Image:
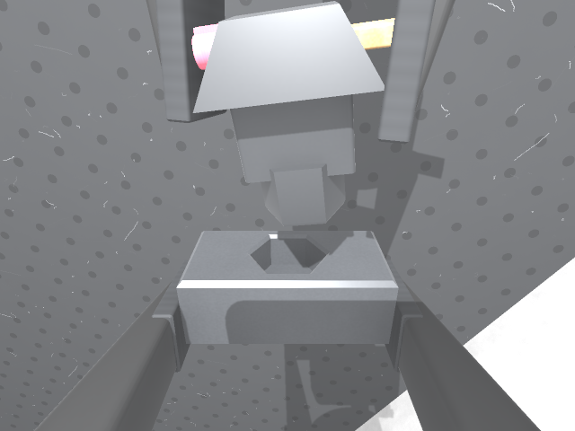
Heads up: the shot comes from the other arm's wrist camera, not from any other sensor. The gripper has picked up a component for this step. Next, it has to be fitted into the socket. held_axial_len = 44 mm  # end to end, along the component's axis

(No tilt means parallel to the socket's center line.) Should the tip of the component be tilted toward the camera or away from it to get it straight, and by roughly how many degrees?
Toward the camera, 6.9°
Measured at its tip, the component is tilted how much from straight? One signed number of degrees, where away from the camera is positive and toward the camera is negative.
+6.9°
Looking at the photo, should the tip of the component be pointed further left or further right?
It should be pointed further left.
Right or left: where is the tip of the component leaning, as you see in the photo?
right
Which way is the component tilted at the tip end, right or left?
Right
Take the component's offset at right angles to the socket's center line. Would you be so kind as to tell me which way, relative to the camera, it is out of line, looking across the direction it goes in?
Toward the camera
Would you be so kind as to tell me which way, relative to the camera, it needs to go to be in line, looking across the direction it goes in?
Away from the camera
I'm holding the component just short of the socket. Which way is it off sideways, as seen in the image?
Right.
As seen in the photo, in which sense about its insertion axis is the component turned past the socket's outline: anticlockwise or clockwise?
clockwise
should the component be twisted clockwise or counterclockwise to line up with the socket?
counterclockwise
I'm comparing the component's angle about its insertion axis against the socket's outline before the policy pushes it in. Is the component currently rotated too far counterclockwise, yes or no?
No.
